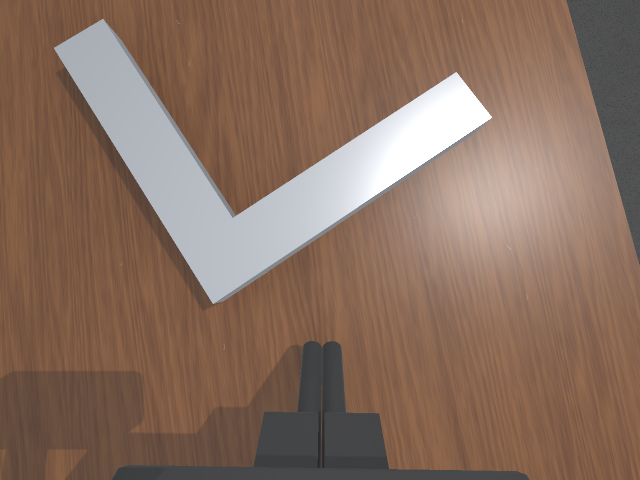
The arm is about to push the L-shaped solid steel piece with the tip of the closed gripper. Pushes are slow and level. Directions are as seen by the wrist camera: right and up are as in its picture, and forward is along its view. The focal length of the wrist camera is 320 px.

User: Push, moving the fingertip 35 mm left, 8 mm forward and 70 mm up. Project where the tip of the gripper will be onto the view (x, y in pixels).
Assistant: [253, 213]

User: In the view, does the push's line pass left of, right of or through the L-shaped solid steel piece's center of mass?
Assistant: Left of it

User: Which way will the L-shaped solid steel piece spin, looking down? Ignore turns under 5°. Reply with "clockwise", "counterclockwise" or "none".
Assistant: clockwise
